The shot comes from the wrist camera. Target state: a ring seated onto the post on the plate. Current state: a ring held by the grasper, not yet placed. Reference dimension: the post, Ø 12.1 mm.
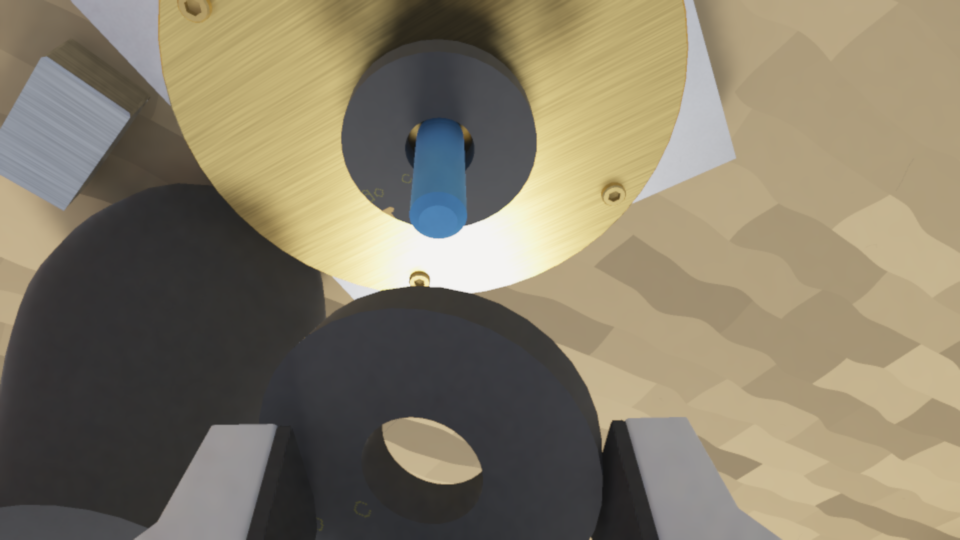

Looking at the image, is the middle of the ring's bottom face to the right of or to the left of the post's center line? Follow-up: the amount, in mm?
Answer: Right, 0.6 mm
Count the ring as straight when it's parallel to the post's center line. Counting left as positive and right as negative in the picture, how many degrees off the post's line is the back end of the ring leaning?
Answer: 14°
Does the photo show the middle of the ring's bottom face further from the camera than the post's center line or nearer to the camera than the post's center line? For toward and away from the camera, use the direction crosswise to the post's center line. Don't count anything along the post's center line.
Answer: Further
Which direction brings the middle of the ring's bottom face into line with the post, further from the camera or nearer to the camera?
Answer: Nearer
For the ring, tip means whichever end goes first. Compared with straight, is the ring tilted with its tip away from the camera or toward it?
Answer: It's tilted with its tip away from the camera.
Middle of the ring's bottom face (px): (436, 436)
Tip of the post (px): (438, 221)
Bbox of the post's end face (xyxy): [418, 205, 457, 237]
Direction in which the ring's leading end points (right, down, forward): [0.20, -0.32, 0.93]
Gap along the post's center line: 47.1 mm
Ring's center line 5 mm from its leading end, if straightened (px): (436, 466)
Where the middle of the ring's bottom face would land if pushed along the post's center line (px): (440, 244)
